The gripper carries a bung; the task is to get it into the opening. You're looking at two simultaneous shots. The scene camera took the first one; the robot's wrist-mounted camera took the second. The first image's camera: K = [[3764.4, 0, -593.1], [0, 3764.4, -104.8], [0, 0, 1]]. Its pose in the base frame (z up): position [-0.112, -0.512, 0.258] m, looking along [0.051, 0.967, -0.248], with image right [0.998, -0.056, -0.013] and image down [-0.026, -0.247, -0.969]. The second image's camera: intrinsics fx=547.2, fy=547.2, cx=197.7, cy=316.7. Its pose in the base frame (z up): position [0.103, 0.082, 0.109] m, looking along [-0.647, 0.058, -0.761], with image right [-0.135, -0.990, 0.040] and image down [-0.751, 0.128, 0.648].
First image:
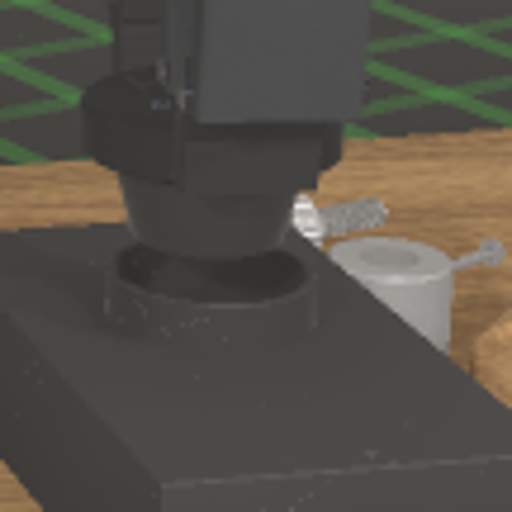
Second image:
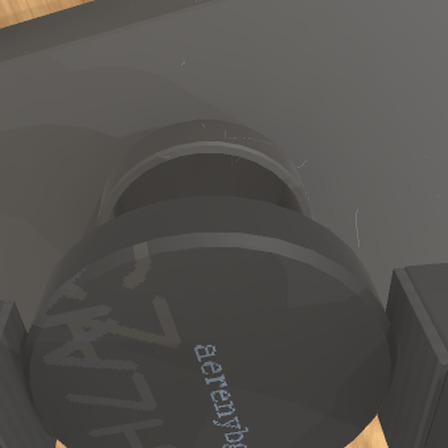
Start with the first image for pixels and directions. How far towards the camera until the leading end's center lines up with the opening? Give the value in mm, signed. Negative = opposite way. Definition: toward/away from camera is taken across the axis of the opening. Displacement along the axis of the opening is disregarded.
0.5
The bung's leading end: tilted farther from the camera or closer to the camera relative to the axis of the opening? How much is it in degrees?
closer, 1.0°
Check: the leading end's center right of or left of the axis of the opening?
left
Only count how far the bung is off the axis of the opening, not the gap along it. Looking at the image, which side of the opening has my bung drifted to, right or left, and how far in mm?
Left, 1.0 mm
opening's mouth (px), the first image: x=211, y=269
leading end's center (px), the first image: x=206, y=234
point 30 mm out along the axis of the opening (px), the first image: x=218, y=100
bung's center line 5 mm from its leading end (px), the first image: x=207, y=206
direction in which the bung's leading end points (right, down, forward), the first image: [0.02, 0.97, 0.23]
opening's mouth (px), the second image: x=206, y=248
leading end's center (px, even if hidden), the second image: x=204, y=275
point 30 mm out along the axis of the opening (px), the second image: x=219, y=389
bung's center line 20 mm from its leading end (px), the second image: x=209, y=371
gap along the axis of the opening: 6.0 mm
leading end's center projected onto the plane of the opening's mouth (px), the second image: x=202, y=253
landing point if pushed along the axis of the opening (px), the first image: x=205, y=267
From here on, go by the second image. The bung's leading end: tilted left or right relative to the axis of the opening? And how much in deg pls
right, 1.1°
